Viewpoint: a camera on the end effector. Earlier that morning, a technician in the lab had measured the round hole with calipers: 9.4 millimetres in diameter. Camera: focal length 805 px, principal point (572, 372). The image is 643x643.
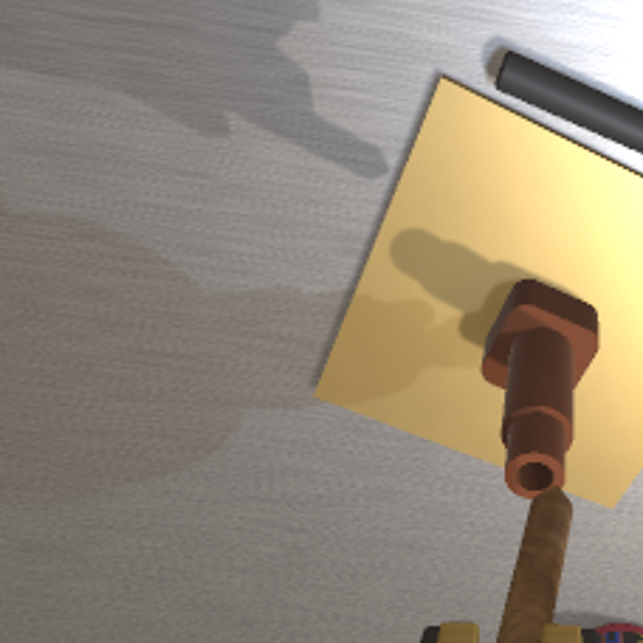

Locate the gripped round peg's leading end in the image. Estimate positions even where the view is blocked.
(555, 490)
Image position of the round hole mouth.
(535, 476)
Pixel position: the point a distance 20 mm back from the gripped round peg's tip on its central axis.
(540, 560)
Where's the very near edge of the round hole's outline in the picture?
(535, 462)
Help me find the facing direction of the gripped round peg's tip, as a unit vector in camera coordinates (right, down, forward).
[0.13, -0.56, 0.82]
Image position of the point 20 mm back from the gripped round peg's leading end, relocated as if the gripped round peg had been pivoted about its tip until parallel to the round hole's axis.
(554, 560)
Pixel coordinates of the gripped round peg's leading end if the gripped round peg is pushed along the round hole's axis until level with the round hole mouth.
(557, 434)
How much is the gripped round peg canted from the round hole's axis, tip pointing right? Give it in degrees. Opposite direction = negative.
+8
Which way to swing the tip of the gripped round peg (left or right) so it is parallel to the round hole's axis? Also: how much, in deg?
8° left
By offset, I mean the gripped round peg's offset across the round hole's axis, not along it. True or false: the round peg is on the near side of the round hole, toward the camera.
True
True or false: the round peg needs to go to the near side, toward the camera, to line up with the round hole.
False
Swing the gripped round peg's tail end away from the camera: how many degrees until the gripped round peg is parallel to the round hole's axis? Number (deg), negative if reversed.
-1
